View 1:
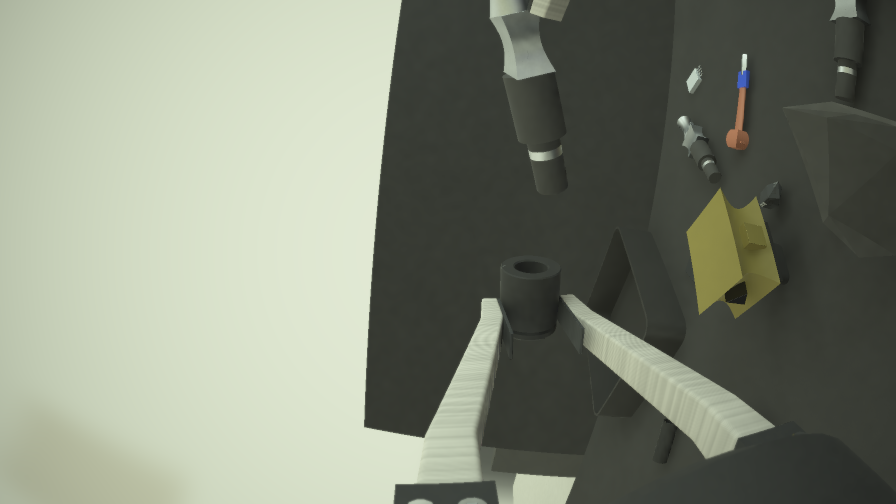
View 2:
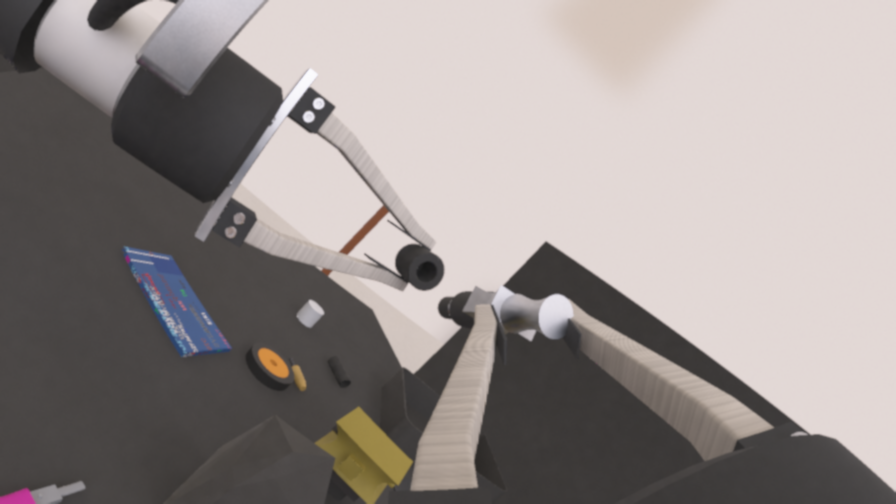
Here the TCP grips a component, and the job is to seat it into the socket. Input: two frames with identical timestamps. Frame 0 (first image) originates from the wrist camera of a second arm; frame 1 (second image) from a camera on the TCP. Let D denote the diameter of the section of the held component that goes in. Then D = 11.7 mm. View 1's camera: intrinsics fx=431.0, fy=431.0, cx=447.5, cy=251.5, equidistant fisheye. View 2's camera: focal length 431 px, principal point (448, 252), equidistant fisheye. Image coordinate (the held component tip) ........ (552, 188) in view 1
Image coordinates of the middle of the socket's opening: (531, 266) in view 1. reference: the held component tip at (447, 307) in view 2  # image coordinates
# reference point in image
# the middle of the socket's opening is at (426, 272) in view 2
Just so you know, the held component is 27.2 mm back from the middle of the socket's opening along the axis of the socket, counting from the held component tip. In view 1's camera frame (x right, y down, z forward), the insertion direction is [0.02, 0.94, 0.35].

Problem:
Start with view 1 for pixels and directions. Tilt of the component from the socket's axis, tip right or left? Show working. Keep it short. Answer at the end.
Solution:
Tip at (552, 188)
50 mm back along its center line: (523, 51)
If it were straight, that would be at (554, 49)
The difference has a component of 31.0 px left
At about 2.98 px/mm, that's 31.0 / 2.98 = 10.4 mm
Its tail end leans asin(10.4 / 50) = 12° that way, so its tip points right
Final answer: right
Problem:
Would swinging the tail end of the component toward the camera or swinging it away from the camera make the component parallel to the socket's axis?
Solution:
away
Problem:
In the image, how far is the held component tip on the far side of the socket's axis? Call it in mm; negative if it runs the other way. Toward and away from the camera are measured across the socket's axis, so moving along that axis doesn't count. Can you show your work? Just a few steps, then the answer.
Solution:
View 1: tip at (552, 188), socket at (531, 266)
View 2: tip at (447, 307), socket at (426, 272)
Let g be the gap along the axis, d the offset away from view 1's camera, and s the offset to the right in view 1
s ≈ 6.5 mm
In view 1 it looks 28.6 mm out along the axis: 0.93 g + 0.38 d - 0.01 s = 28.6
In view 2 it looks 19.4 mm out along the axis: 0.46 g + 0.87 d - 0.18 s = 19.4
Solving: g = 27.0 mm, d = 9.4 mm
Final answer: +9.4
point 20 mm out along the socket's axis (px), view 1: (533, 212)
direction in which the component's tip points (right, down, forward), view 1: [0.27, 0.82, 0.50]
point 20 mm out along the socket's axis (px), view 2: (441, 282)
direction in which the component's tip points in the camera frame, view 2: [-0.42, 0.08, 0.91]
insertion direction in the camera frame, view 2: [-0.41, -0.23, 0.88]
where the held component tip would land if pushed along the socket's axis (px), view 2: (427, 291)
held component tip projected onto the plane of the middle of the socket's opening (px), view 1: (549, 258)
